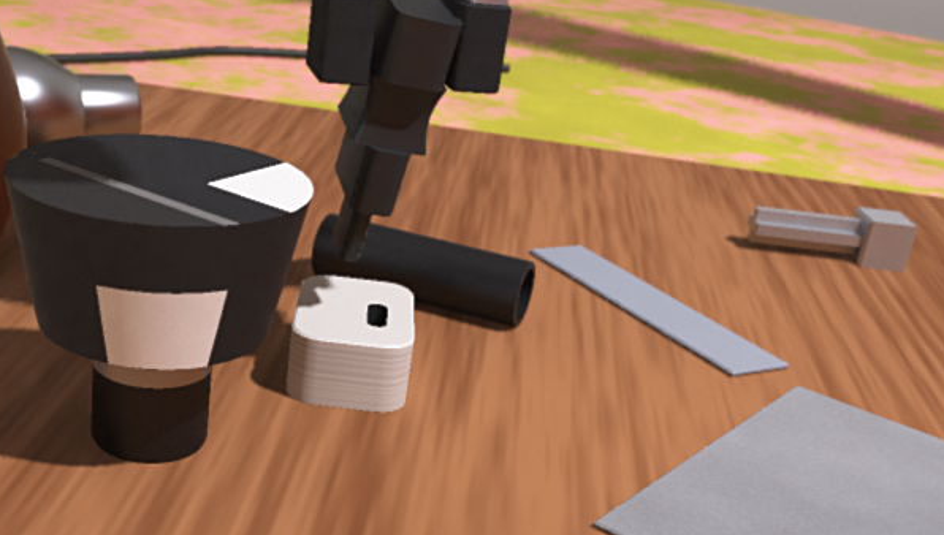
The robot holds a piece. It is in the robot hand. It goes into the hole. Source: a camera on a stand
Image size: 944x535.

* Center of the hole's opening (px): (377, 315)
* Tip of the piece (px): (345, 247)
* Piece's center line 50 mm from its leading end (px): (414, 17)
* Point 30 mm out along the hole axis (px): (394, 177)
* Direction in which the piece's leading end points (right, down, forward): [-0.27, 0.82, 0.51]
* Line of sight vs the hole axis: 68°
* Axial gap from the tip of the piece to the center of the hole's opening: 12.6 mm
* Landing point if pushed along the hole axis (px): (338, 303)
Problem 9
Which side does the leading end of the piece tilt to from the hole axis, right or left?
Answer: Left
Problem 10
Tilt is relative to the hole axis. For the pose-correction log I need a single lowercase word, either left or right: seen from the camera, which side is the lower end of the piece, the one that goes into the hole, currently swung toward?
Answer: left
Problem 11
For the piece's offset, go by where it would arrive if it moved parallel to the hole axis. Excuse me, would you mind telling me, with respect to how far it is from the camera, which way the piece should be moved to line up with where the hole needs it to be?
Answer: Nearer the camera
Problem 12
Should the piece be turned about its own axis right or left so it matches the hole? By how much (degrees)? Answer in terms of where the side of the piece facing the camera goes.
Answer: Left, 14°
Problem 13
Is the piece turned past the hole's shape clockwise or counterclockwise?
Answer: counterclockwise
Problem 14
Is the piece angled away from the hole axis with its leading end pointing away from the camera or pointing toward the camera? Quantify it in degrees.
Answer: Away, 6°
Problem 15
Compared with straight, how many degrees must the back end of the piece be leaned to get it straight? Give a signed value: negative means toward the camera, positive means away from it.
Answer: +6°
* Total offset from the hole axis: 9.2 mm
